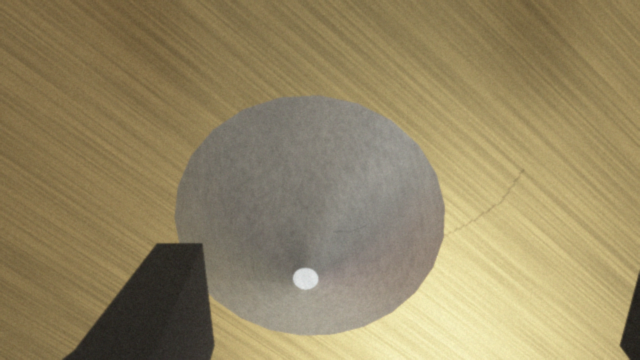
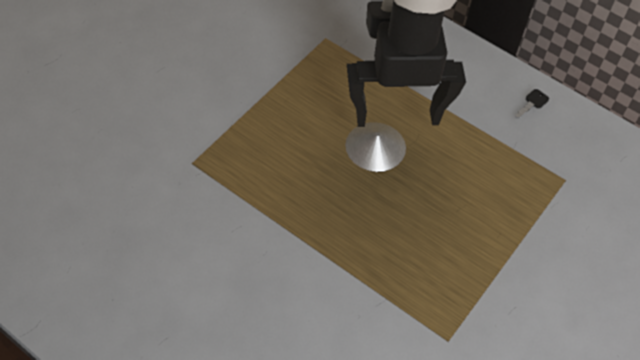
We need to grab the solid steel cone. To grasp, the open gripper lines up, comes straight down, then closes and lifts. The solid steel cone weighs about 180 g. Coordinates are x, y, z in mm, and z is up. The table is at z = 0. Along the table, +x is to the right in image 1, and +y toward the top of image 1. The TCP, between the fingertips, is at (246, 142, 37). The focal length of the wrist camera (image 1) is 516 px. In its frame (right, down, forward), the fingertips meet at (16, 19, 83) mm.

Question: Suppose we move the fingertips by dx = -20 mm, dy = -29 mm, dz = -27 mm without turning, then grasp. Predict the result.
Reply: It slips out as the fingers close.

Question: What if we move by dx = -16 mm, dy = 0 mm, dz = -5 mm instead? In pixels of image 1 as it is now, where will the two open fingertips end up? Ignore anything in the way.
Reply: (125, 277) and (522, 276)

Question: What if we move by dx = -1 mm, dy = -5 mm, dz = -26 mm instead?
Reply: (232, 242) and (555, 240)
